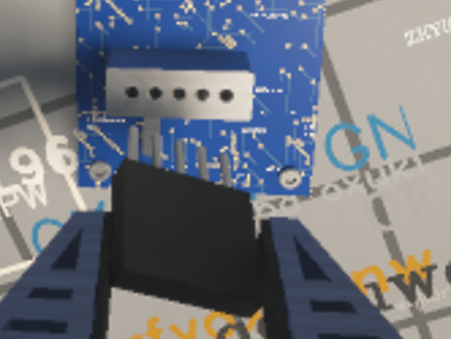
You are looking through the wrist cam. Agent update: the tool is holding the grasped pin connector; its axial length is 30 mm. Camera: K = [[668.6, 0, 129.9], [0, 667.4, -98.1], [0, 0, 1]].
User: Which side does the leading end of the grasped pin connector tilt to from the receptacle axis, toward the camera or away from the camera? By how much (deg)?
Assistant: Toward, 21 degrees
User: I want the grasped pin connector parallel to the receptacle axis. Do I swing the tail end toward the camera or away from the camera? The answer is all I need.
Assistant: Toward
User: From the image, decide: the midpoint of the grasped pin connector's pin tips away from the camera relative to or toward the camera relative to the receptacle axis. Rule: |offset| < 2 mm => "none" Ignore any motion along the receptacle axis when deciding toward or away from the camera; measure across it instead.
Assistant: Away
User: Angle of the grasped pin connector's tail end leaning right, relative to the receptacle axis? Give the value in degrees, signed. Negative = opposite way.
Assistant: +1
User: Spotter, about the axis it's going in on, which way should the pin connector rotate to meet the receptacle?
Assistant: Counterclockwise
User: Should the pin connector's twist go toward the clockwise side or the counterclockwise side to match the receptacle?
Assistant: counterclockwise
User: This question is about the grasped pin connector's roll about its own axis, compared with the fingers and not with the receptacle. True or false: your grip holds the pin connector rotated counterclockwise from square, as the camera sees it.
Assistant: False
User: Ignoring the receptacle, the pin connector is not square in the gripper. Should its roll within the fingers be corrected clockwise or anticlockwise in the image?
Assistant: Anticlockwise
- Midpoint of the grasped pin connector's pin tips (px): (179, 142)
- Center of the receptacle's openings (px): (178, 94)
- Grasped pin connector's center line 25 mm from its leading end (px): (187, 267)
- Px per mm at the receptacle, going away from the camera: 4.2
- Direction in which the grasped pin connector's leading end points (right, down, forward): [0.00, -0.55, 0.84]
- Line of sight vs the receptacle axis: 29 degrees
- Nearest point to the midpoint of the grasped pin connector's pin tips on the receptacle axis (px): (180, 120)
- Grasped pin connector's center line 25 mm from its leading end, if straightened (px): (182, 228)
